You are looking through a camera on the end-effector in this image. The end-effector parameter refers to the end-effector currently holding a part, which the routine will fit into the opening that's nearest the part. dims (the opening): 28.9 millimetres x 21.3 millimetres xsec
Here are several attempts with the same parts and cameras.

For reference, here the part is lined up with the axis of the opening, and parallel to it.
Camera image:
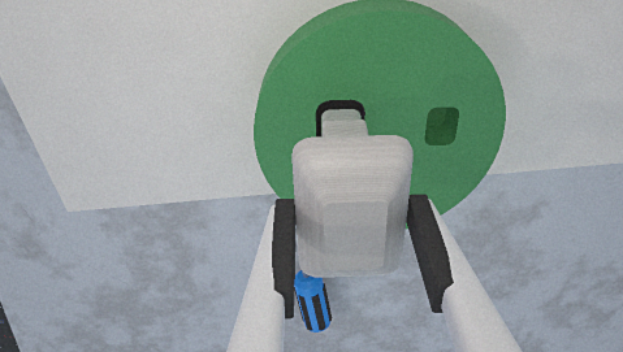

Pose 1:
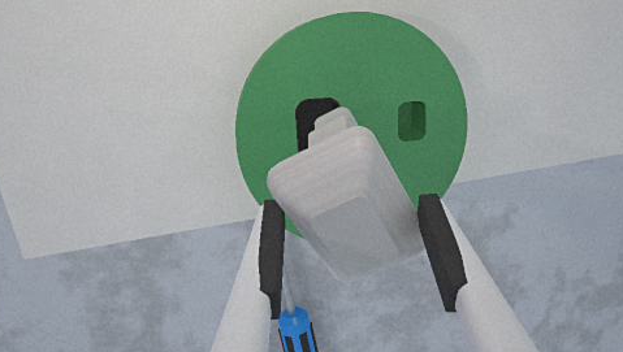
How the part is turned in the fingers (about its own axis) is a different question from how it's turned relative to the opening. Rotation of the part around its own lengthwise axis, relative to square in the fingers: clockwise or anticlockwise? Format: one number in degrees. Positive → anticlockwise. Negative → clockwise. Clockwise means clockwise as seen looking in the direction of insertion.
27.8
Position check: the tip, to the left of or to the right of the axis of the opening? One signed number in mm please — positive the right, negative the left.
7.6
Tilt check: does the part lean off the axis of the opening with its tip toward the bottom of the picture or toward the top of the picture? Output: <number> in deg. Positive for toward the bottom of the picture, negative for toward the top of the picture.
-17.5
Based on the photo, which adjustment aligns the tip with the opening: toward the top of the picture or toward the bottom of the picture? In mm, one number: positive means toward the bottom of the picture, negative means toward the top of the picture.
0.6
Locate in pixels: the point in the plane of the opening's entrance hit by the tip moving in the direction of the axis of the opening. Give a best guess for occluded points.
(334, 127)
